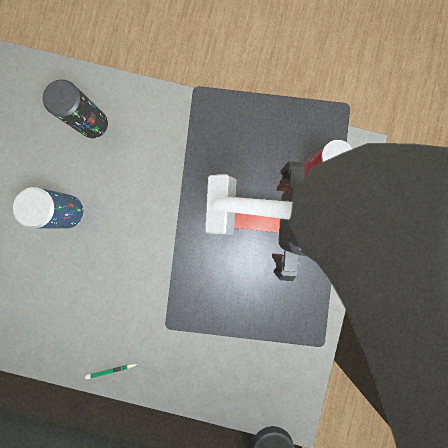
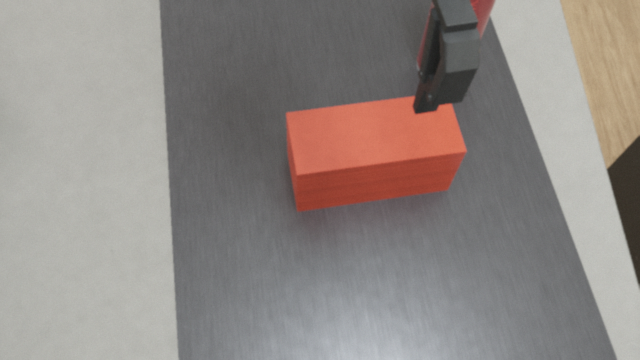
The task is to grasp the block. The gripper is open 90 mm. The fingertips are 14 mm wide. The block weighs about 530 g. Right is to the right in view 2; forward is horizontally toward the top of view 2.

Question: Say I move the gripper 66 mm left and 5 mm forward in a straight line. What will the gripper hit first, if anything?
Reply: Nothing
